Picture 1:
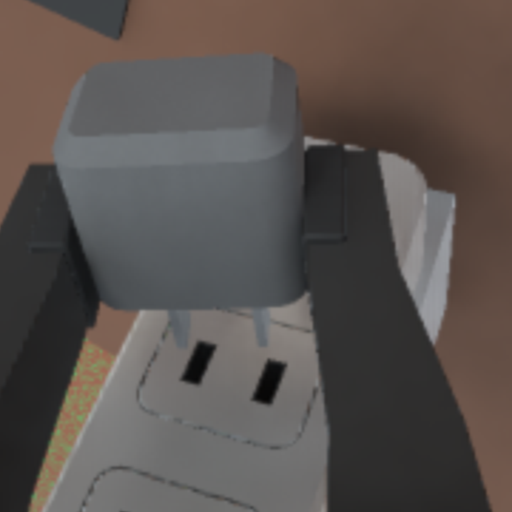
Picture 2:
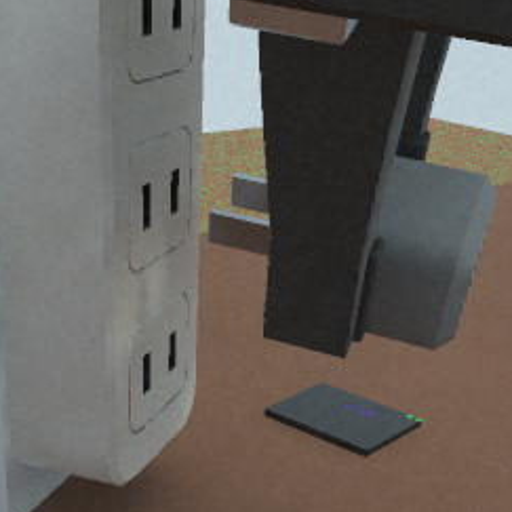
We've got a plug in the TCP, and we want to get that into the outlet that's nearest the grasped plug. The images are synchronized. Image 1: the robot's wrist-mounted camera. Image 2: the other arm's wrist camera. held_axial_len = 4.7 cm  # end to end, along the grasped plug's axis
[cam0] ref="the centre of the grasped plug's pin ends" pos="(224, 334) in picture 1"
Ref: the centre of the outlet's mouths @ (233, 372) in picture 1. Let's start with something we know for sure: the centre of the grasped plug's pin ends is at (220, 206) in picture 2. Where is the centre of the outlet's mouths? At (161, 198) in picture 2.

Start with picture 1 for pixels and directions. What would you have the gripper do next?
Tilt the plug's tail end 8° toward the viewer, pivoting on its tip. Twist it 17° clockwise, as seen from its tail end. Then slide it straight in.
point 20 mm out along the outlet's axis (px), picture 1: (217, 306)
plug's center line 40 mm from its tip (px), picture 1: (181, 136)
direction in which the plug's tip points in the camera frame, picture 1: [0.08, 0.77, 0.63]
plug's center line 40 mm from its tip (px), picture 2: (435, 256)
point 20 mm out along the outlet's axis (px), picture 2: (261, 211)
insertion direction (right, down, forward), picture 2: [-0.91, -0.20, 0.35]
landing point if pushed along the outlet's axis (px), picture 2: (161, 199)
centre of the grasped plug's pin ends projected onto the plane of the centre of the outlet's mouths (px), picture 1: (233, 372)
